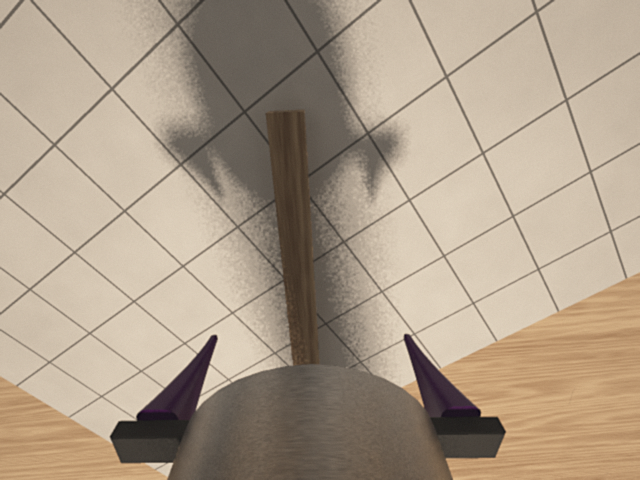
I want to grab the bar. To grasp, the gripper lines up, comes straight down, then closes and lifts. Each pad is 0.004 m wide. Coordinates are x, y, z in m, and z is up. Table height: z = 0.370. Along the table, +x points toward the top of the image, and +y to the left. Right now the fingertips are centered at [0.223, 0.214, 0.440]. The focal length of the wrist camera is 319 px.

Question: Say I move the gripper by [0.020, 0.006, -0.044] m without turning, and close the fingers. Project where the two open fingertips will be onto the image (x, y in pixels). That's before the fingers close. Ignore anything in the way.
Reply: [223, 252] and [377, 252]

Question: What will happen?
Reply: The fingers miss it, and close on air.
